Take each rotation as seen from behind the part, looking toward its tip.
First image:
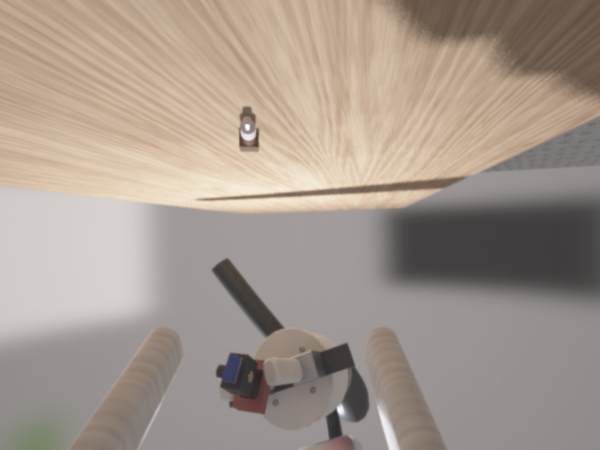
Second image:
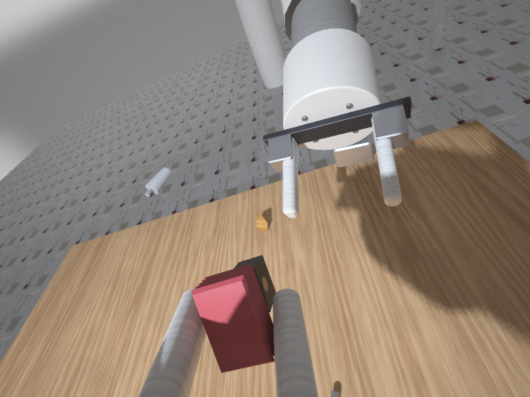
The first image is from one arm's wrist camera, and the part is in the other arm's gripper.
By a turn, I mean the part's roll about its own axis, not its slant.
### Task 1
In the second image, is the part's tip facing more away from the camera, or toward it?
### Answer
away
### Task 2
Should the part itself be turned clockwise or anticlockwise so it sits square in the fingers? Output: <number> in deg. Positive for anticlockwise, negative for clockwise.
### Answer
-20
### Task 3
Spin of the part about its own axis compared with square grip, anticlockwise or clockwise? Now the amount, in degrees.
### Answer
20° anticlockwise
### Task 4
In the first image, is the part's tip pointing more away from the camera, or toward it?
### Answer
toward
